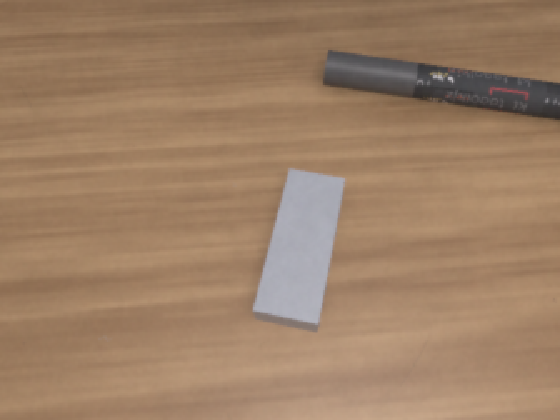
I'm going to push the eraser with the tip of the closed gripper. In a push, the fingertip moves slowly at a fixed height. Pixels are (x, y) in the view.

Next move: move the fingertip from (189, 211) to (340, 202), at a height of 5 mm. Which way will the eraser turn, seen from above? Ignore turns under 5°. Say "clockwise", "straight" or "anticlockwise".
clockwise
